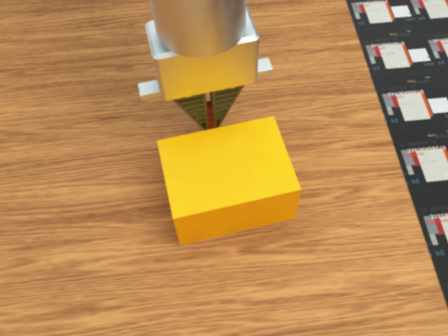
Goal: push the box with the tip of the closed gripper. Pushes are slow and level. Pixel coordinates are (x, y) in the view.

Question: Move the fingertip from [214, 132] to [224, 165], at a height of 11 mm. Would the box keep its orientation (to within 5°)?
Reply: Yes.
